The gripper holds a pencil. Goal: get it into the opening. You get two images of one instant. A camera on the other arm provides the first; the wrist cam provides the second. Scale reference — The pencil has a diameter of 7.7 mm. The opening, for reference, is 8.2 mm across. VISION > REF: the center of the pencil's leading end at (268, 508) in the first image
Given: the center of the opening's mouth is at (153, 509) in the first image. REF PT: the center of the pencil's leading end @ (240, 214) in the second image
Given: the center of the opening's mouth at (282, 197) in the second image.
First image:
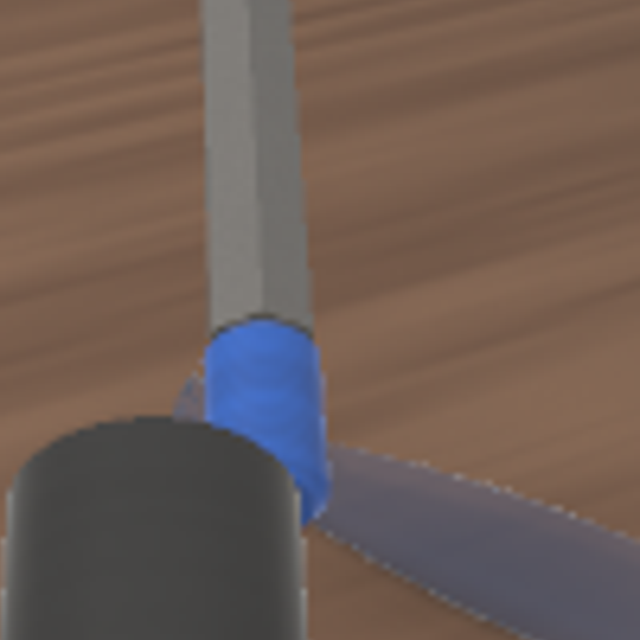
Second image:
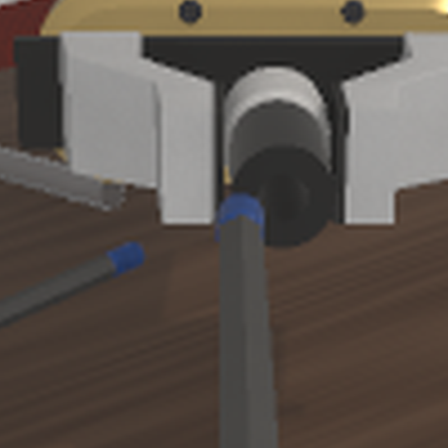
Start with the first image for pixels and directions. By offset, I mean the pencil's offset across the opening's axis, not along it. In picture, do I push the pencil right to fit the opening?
No

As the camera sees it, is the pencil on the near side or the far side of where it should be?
the far side

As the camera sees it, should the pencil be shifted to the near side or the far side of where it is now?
the near side
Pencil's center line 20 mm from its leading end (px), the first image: (256, 247)
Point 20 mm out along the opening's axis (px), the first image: (153, 244)
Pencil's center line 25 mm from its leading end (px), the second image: (242, 264)
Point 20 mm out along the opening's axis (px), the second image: (287, 235)
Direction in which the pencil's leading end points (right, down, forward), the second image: [0.01, -0.46, 0.89]
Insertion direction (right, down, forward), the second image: [0.01, -0.46, 0.89]
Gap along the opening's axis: 1.8 mm
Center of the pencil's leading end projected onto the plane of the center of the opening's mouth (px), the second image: (240, 211)
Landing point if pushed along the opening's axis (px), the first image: (270, 534)

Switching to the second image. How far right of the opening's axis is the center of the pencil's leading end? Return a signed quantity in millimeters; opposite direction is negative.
-7.3

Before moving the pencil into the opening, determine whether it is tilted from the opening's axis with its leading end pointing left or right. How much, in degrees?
0°

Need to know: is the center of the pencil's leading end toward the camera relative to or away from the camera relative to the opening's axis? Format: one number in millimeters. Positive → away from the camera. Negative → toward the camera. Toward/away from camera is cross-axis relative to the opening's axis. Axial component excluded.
1.8

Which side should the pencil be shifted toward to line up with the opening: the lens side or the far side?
the lens side
